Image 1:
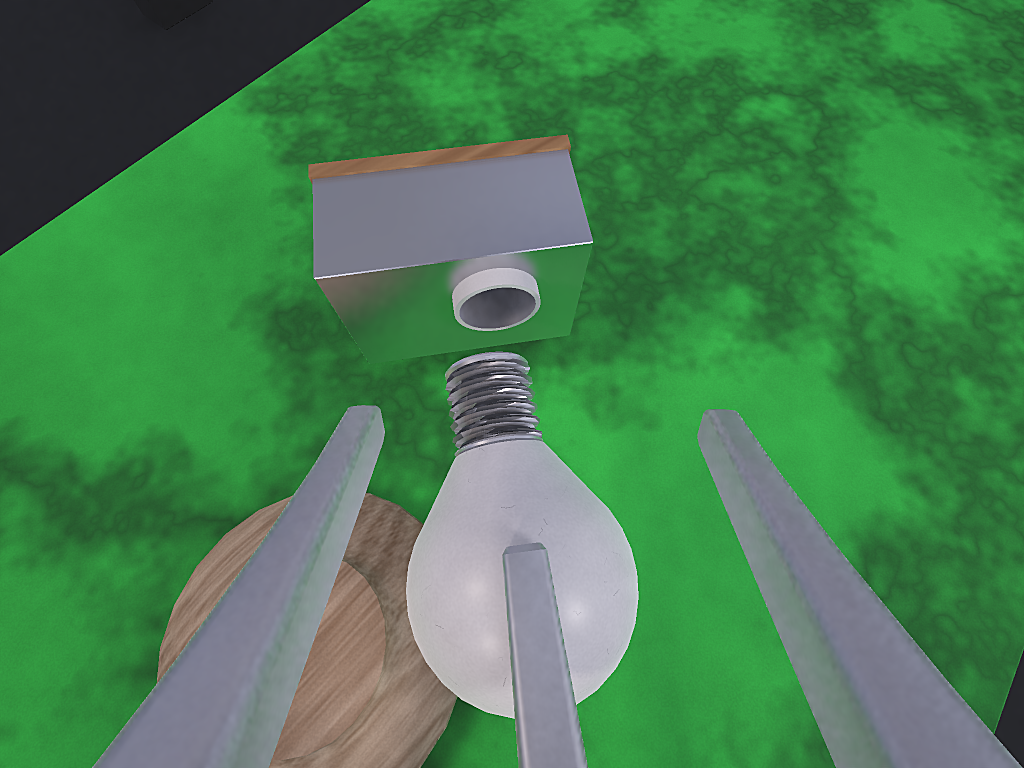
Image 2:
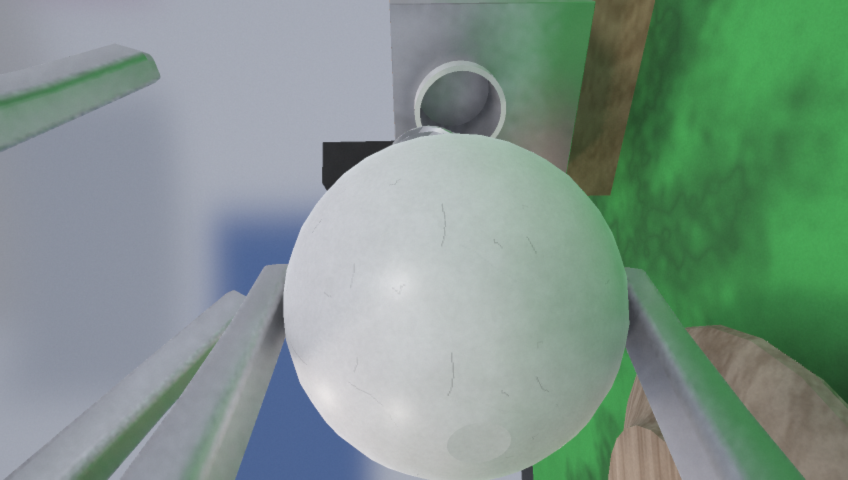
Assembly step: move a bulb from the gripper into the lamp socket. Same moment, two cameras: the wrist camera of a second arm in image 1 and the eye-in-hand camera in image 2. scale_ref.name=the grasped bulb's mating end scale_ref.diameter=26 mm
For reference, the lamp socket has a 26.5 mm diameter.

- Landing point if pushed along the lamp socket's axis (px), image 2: x=424, y=135
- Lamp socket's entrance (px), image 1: x=497, y=309
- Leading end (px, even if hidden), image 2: x=428, y=167

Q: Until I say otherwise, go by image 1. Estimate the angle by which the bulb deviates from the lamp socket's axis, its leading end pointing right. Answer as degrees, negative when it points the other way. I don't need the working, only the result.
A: -1
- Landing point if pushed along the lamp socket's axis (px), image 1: x=474, y=293
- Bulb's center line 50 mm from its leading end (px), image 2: x=446, y=268
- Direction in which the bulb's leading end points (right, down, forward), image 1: [-0.17, -0.92, 0.35]
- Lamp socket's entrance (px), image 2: x=460, y=112
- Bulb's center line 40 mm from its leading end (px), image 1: x=508, y=503
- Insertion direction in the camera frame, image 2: [-0.04, -0.54, 0.84]
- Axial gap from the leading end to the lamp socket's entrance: 26.6 mm
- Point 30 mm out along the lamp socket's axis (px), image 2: x=472, y=147
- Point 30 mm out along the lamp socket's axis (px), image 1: x=511, y=389

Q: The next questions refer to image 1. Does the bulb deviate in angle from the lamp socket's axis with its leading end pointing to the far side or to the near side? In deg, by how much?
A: Near side, 1 deg
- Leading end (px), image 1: x=486, y=368

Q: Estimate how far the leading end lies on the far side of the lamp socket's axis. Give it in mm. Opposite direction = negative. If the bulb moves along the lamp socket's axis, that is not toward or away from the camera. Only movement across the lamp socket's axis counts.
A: -12.2

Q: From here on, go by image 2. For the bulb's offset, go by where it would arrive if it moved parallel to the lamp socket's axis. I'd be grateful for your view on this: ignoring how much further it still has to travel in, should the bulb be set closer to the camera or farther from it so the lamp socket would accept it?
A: closer

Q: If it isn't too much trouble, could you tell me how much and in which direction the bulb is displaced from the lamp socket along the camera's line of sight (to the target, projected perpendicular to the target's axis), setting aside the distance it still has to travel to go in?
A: 4.3 mm away from the camera

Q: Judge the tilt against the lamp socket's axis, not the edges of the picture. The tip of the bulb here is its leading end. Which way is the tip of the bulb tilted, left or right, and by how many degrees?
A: Left, 2 degrees

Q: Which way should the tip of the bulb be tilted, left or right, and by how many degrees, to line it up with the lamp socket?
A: Right, 2 degrees
